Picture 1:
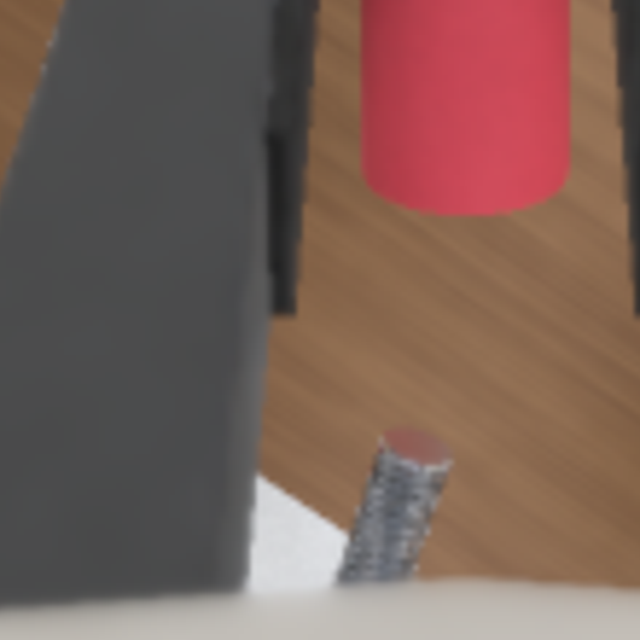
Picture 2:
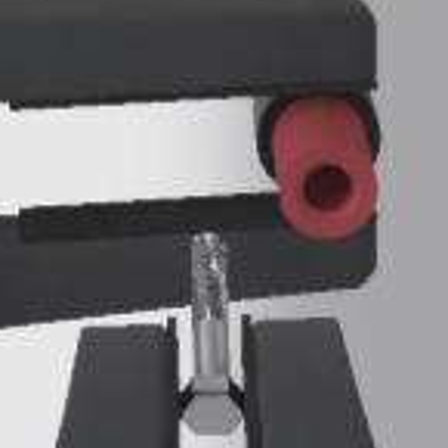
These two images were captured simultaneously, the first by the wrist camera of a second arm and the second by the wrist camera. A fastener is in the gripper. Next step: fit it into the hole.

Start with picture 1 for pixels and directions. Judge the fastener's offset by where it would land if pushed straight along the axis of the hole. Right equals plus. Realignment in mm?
1.9 mm
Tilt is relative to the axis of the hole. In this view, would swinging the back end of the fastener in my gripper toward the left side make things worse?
Yes
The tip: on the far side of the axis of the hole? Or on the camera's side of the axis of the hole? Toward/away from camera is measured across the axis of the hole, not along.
camera's side
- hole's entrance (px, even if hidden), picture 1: [465, 169]
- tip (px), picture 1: [418, 446]
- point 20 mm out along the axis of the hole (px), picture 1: [465, 595]
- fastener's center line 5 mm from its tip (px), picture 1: [381, 554]
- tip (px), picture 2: [208, 246]
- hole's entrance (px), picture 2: [328, 191]
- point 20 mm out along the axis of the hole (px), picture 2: [346, 281]
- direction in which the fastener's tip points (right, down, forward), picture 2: [0.00, -0.65, 0.76]
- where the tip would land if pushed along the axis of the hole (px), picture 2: [207, 216]
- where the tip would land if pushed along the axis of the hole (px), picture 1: [417, 286]
